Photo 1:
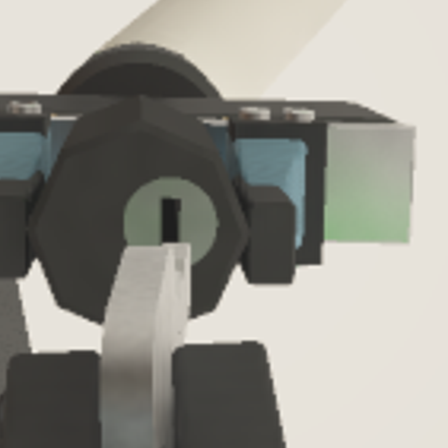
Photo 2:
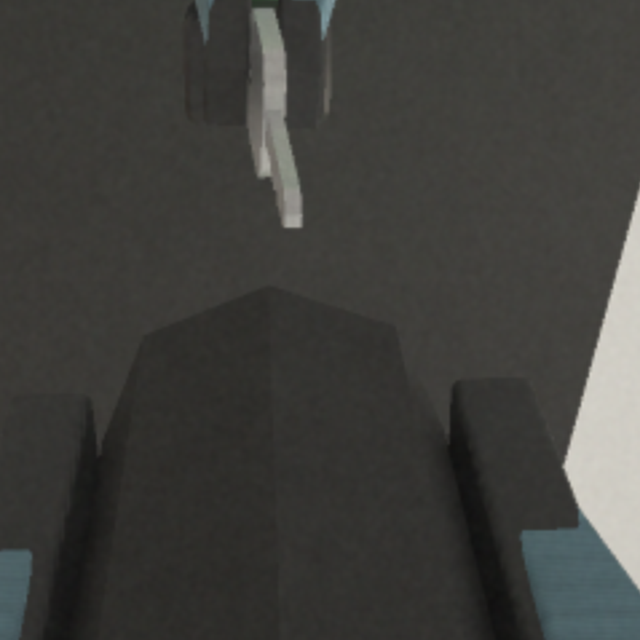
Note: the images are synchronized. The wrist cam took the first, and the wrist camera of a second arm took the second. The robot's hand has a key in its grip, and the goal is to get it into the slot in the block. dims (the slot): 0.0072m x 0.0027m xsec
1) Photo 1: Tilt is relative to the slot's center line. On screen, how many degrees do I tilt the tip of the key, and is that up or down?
9°, down
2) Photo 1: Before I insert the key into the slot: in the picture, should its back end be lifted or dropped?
Lifted
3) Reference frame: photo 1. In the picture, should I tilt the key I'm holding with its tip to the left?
Yes
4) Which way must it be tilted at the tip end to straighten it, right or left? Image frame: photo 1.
left
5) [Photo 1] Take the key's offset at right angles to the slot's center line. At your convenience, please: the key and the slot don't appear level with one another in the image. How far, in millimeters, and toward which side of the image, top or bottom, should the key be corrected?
Toward the bottom, 5.5 mm
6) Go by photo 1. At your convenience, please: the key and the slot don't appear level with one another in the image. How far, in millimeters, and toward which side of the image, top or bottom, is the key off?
Toward the top, 5.5 mm
